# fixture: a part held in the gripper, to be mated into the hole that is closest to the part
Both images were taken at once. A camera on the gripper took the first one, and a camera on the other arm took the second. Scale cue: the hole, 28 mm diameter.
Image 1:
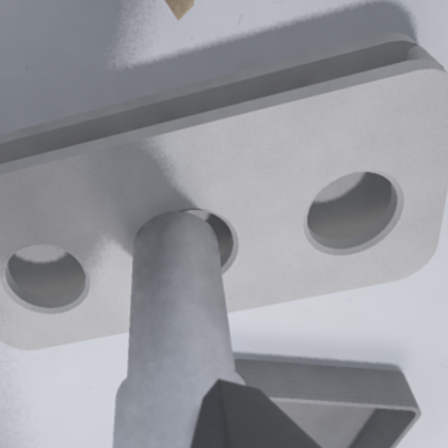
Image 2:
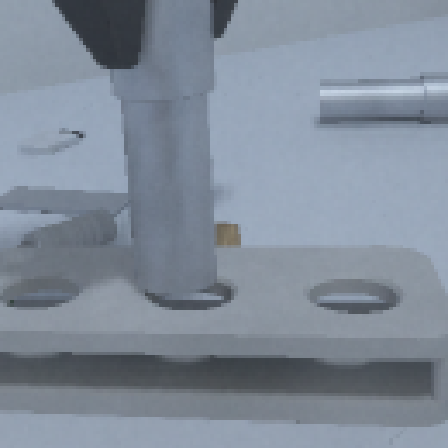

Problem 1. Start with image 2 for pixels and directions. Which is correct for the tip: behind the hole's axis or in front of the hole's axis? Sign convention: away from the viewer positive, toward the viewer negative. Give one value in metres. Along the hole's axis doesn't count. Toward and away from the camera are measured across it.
+0.0041
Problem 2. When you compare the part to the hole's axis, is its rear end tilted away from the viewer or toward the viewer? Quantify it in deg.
Away, 1 deg
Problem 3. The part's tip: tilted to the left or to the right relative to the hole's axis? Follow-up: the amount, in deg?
Right, 1 deg
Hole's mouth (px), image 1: [192, 249]
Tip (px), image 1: [175, 248]
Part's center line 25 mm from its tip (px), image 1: [177, 298]
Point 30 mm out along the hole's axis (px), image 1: [199, 309]
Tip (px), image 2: [176, 278]
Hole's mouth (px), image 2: [190, 290]
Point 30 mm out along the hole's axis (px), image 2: [187, 206]
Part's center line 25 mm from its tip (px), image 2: [171, 208]
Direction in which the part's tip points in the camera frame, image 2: [0.10, 0.95, 0.30]
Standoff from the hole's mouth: 0.0027 m
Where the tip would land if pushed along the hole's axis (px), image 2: [176, 286]
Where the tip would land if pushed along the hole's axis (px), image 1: [175, 244]
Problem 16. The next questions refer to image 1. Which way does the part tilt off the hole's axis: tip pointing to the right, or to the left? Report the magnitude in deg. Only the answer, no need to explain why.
Right, 1 deg
